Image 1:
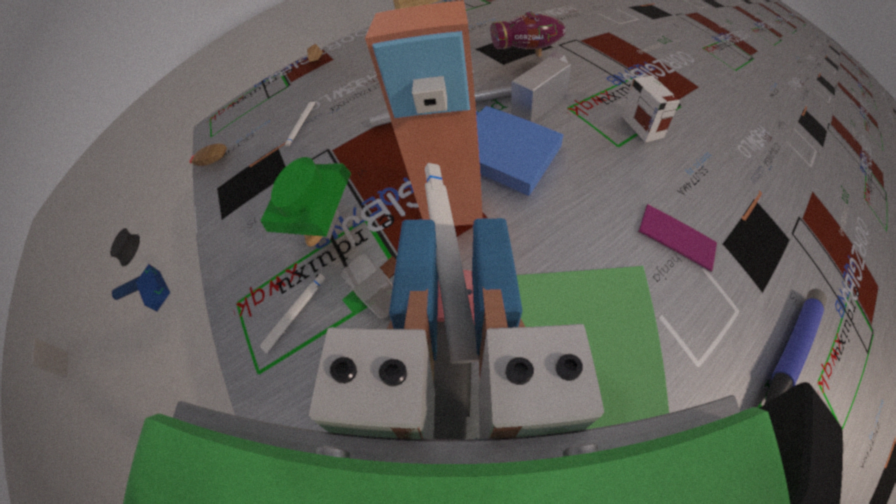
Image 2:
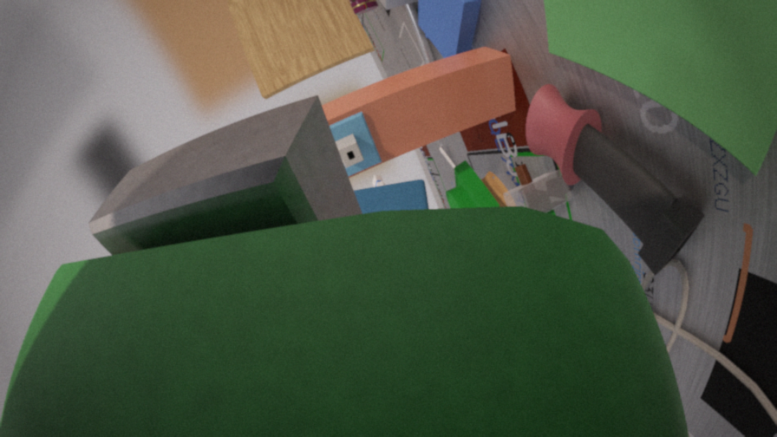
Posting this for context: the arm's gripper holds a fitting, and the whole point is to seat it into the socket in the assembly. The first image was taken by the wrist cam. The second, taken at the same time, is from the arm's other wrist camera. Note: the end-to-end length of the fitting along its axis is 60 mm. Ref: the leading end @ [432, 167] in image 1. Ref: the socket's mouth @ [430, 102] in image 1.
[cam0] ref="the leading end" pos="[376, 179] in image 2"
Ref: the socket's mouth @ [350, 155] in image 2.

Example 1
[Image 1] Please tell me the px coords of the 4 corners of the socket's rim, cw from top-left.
[423, 99], [435, 98], [436, 104], [424, 106]
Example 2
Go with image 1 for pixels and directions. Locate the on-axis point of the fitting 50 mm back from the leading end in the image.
[459, 320]
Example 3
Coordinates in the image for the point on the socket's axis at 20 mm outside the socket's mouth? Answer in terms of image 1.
[428, 139]
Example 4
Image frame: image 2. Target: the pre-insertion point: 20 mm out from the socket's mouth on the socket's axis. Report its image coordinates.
[359, 177]
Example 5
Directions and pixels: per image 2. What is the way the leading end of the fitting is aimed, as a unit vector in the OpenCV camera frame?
[-0.20, -0.54, 0.82]
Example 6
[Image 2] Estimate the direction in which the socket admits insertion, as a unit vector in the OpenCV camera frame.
[-0.26, -0.64, 0.73]
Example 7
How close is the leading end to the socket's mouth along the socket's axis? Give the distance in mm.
26.5 mm
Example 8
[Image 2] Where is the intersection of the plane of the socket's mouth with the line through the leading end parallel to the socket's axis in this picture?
[362, 149]
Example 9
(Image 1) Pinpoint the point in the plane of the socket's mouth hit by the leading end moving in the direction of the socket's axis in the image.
[433, 114]
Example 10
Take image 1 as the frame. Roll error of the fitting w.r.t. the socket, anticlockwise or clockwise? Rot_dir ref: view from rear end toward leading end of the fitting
Clockwise
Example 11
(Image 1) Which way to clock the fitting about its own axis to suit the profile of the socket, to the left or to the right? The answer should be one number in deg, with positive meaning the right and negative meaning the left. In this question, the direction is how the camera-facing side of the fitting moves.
-31
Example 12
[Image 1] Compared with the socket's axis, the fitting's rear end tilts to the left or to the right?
Right
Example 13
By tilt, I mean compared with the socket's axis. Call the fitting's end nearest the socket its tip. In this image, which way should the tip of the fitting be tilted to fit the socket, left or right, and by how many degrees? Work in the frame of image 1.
Right, 8 degrees
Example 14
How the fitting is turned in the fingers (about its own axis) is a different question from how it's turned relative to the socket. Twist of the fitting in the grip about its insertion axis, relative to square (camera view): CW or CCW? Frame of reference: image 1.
CW
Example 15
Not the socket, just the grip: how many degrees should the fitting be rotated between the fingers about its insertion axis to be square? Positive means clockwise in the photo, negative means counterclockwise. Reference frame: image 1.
-26°
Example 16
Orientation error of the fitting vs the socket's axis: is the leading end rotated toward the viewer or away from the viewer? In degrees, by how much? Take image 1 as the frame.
Away, 2 degrees
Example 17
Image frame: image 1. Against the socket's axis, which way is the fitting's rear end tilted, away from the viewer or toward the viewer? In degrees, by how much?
Toward, 2 degrees
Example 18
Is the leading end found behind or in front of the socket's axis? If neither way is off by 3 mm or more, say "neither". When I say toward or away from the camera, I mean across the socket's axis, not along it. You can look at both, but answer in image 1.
Behind
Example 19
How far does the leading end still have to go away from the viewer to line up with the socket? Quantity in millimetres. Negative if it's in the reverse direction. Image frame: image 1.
-5.9
